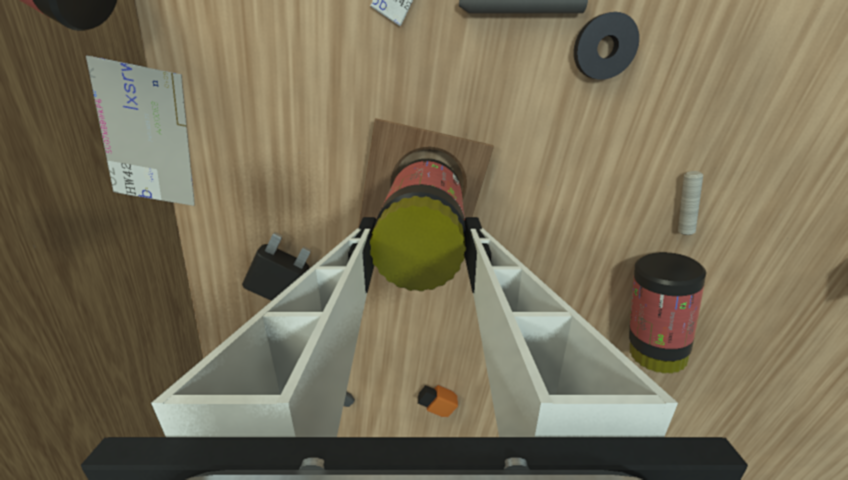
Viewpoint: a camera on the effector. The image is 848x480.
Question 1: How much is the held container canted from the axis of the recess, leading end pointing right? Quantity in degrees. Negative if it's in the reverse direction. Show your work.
Leading end at (427, 191)
50 mm back along its center line: (422, 221)
If it were straight, that would be at (427, 225)
The difference has a component of 4.8 px left
At about 2.03 px/mm, that's 4.8 / 2.03 = 2.4 mm
Its back end leans asin(2.4 / 50) = 3° that way, so its leading end points right
So: 3
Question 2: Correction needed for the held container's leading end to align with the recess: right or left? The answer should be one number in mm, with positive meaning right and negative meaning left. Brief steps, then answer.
Leading end at (427, 191), recess at (428, 185)
Gap along the axis ≈ 12.0 mm
Pushed straight in, it lands at (427, 185)
Its miss has a component of 1.5 px left
Scale that way ≈ 1.55 px/mm
Offset = 1.5 / 1.55 = 1.0 mm
So: 1.0
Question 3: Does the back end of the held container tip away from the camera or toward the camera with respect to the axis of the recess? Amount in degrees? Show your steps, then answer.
If it were straight, the held container would be seen about 19° from end-on
It's seen about 17° from end-on
Its back end leans 19 - 17 = 2° toward the camera, so its leading end points away from the camera
So: toward, 2 degrees
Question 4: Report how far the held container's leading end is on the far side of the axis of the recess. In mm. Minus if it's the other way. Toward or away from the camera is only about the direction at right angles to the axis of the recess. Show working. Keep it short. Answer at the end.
Leading end at (427, 191), recess at (428, 185)
Gap along the axis ≈ 12.0 mm
Pushed straight in, it lands at (427, 185)
Its miss has a component of 0.2 px toward the camera
Scale that way ≈ 1.49 px/mm
Offset = 0.2 / 1.49 = 0.1 mm
So: -0.1
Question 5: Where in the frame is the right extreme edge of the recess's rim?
(463, 185)
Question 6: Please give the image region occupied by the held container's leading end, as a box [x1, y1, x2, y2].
[397, 161, 457, 219]
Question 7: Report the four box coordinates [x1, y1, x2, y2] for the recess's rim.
[393, 150, 463, 217]
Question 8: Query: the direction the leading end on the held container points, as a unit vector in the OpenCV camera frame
[0.06, -0.42, 0.91]
